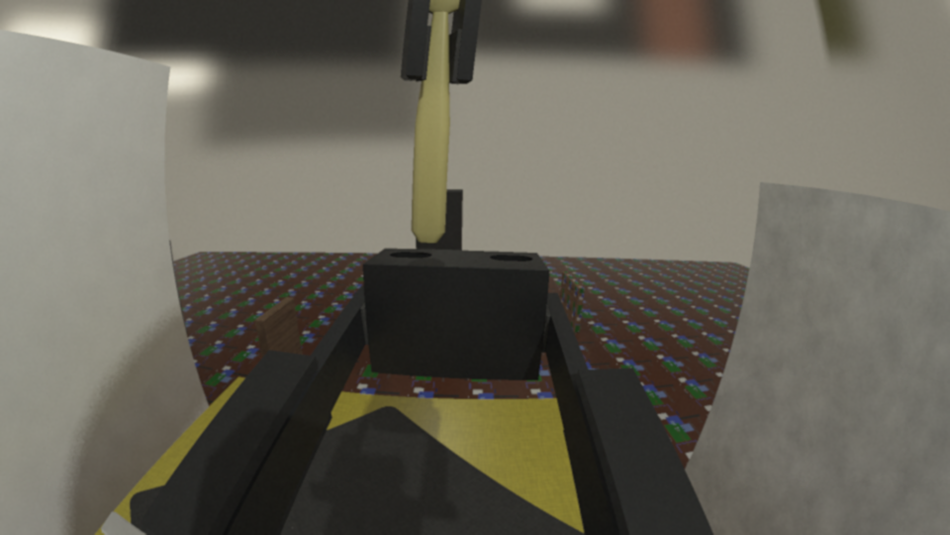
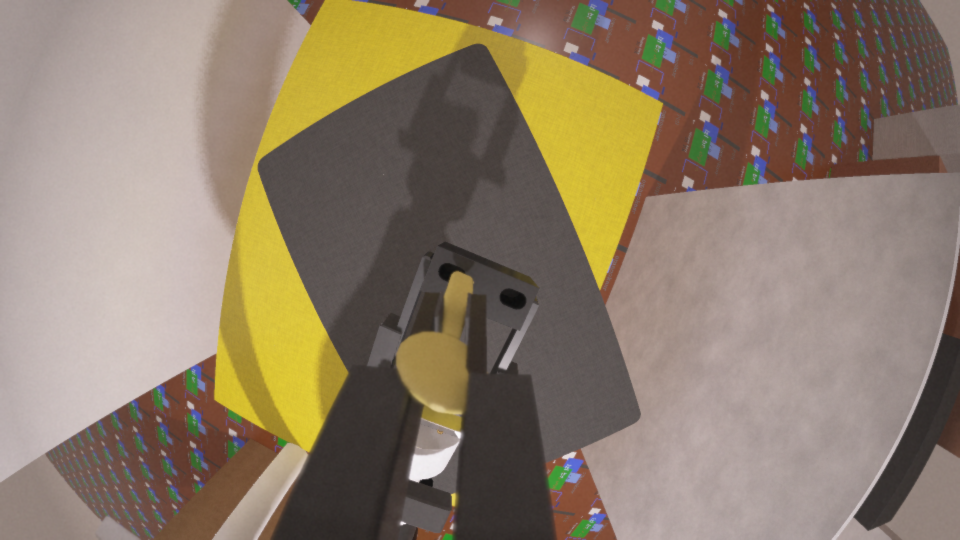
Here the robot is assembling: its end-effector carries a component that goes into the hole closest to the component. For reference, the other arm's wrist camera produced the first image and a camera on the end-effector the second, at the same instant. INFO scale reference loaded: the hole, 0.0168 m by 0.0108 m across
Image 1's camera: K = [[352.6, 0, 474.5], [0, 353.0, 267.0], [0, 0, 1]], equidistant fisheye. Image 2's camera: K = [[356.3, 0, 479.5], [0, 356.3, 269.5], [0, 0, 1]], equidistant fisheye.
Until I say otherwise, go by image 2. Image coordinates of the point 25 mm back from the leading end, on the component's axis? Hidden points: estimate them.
(460, 289)
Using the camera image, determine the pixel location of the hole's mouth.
(452, 273)
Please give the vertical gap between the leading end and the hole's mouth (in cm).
0.54
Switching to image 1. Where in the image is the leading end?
(427, 241)
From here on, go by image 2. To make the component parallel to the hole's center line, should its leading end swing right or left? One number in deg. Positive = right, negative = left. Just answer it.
0.6
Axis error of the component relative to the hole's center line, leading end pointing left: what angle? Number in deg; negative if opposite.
0.6
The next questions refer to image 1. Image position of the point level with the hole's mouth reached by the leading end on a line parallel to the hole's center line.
(427, 254)
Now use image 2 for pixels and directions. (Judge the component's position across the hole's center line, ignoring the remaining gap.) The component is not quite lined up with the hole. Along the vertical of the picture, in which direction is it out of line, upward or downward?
Downward
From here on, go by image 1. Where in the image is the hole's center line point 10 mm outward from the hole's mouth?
(410, 229)
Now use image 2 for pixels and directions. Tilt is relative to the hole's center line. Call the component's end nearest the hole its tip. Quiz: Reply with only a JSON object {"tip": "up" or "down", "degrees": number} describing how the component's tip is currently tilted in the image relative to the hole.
{"tip": "up", "degrees": 3.9}
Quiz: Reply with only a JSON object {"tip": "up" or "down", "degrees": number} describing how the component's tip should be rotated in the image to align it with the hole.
{"tip": "down", "degrees": 3.9}
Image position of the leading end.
(462, 278)
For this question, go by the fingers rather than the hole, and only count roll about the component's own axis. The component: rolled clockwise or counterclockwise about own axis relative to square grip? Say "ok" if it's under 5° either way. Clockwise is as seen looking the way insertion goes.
clockwise
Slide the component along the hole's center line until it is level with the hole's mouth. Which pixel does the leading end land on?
(462, 276)
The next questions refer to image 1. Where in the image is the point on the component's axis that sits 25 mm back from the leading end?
(429, 176)
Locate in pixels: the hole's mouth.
(410, 254)
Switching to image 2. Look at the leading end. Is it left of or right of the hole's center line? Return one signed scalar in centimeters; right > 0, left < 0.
0.64
